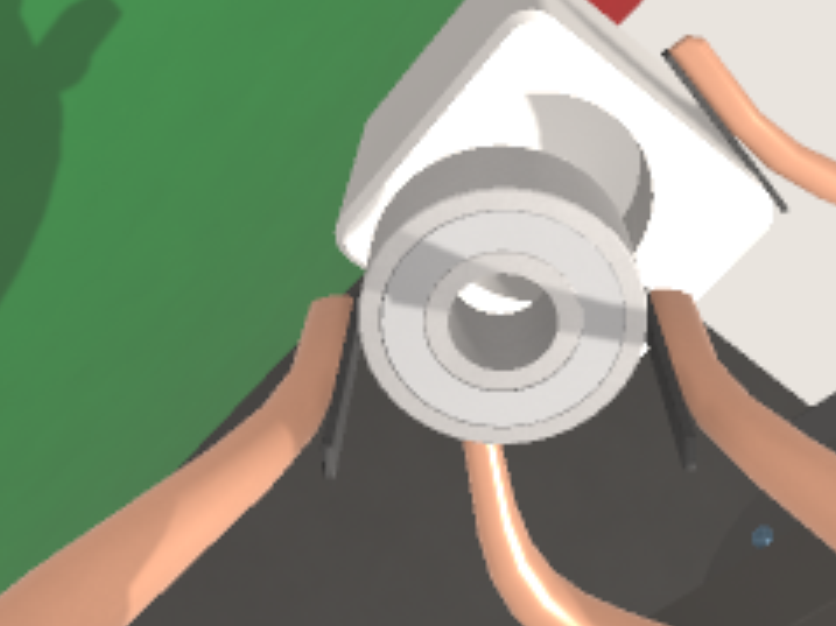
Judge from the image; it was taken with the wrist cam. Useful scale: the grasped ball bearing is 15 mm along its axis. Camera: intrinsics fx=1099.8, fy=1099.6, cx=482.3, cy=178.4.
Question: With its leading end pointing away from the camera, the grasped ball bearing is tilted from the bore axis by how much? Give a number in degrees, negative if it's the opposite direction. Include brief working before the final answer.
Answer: Leading end at (500, 269)
10 mm back along its center line: (502, 303)
If it were straight, that would be at (502, 303)
The difference has a component of 0.0 px closer to the camera
At about 6.94 px/mm, that's 0.0 / 6.94 = 0.0 mm
Its tail end leans asin(0.0 / 10) = 0° that way
Final answer: 0
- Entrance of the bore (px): (540, 200)
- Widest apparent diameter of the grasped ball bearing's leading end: 263 px
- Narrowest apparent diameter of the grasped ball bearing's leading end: 236 px
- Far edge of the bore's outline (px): (549, 301)
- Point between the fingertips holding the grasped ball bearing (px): (501, 301)
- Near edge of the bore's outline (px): (530, 92)
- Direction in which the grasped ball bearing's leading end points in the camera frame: [-0.01, -0.36, 0.93]
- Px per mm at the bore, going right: 6.2
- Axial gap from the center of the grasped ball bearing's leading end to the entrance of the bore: 28.8 mm
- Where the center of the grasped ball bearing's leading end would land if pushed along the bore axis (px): (496, 191)
